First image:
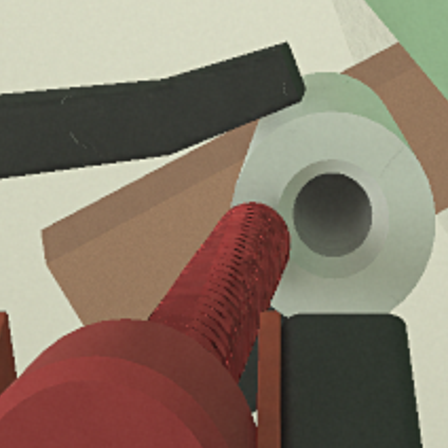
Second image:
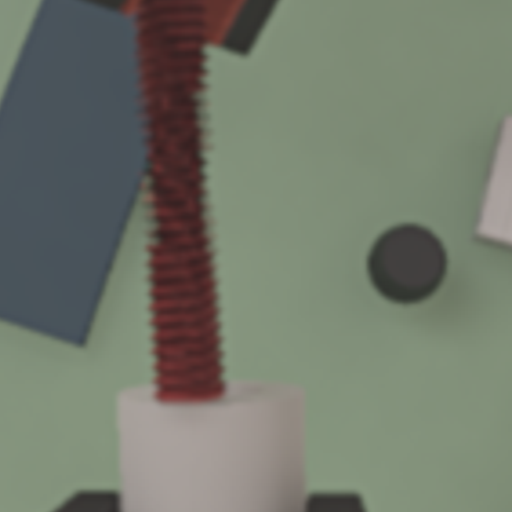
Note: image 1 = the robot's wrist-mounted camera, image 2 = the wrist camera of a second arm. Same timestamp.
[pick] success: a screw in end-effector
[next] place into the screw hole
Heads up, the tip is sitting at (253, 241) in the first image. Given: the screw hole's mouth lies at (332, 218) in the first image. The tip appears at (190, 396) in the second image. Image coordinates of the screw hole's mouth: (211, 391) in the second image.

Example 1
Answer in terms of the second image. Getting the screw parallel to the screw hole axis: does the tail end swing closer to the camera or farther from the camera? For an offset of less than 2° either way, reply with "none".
Farther
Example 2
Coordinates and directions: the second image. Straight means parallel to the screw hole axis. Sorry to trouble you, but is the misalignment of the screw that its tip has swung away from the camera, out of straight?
Yes
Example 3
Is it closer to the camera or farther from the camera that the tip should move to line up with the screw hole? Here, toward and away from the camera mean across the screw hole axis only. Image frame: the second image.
Farther
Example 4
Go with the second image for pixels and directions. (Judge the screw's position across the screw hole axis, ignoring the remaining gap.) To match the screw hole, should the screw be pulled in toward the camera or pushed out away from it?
Pushed out
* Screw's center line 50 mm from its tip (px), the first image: (152, 421)
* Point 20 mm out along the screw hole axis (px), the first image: (337, 264)
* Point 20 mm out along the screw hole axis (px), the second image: (209, 246)
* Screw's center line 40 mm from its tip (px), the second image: (172, 84)
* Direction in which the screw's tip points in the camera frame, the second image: [0.03, 0.96, 0.28]
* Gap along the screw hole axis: 0.6 mm
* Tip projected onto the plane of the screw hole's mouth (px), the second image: (190, 401)
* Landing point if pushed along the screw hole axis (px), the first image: (253, 240)
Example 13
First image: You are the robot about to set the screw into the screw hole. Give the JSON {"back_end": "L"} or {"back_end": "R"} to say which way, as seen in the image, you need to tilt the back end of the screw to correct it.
{"back_end": "R"}
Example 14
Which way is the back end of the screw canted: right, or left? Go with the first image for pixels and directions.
It's canted left.
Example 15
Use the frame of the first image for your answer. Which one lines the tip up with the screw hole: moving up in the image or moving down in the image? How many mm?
Up, 2.7 mm
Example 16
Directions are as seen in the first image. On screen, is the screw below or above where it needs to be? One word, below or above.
below
